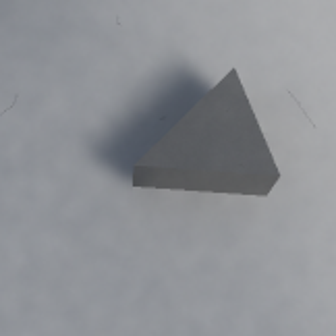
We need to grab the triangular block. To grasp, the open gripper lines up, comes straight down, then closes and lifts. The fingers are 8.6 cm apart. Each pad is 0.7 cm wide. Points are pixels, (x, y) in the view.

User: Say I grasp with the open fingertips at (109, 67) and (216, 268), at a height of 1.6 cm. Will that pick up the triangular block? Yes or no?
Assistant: Yes
